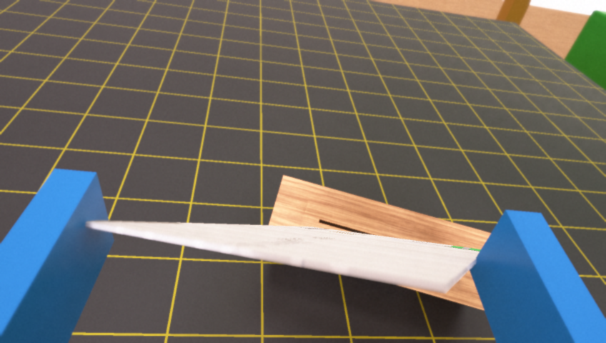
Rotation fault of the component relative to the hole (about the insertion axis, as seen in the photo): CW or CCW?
CCW
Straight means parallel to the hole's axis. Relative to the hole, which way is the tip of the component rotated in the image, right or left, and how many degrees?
Right, 24.2 degrees
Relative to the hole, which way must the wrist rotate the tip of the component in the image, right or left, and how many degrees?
Left, 24.2 degrees
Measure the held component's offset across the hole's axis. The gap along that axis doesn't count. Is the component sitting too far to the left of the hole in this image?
Yes
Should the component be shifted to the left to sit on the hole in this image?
No
